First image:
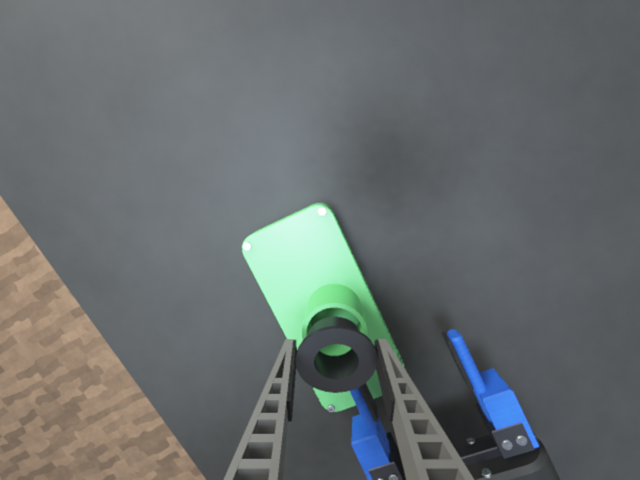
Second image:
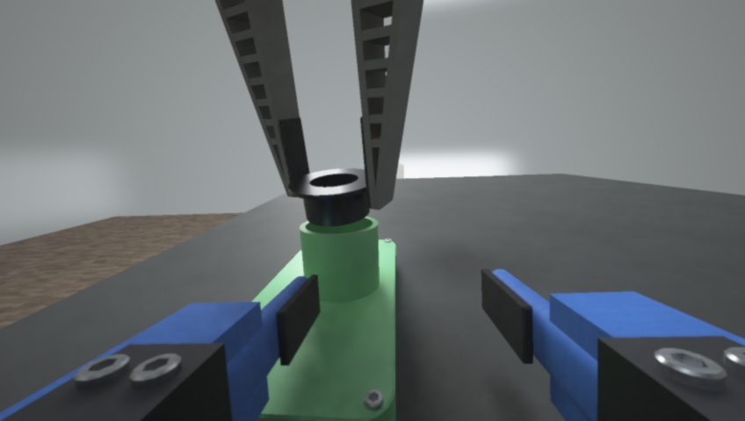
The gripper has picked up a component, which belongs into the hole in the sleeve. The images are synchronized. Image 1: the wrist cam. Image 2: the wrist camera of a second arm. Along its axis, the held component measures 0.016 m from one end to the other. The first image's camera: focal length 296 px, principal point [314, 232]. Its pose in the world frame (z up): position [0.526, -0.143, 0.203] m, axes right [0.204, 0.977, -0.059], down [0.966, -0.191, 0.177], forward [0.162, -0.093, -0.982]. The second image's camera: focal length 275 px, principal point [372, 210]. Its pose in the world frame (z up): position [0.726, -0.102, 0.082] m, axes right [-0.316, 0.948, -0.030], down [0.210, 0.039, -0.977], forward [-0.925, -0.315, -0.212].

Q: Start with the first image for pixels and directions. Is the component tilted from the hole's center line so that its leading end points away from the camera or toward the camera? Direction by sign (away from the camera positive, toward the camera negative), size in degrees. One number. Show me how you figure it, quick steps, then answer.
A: Leading end at [334, 339]
10 mm back along its center line: [335, 353]
If it were straight, that would be at [334, 350]
The difference has a component of 3.2 px away from the camera
At about 1.78 px/mm, that's 3.2 / 1.78 = 1.8 mm
Its back end leans asin(1.8 / 10) = 10° that way, so its leading end points toward the camera
Answer: -10
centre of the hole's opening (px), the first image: [334, 334]
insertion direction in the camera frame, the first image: [0.06, -0.18, 0.98]
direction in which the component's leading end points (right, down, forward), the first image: [0.01, -0.35, 0.94]
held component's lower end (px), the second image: [338, 212]
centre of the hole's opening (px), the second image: [339, 223]
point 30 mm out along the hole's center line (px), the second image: [335, 160]
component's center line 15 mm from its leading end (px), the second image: [334, 182]
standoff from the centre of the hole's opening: 5.6 mm
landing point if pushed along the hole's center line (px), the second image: [339, 223]
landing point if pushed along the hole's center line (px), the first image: [334, 334]
